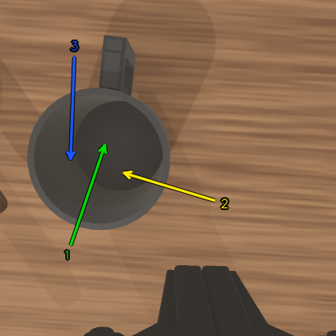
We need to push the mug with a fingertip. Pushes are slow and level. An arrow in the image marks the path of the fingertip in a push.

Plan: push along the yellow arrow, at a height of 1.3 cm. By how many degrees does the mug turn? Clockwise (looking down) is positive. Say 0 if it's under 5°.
51
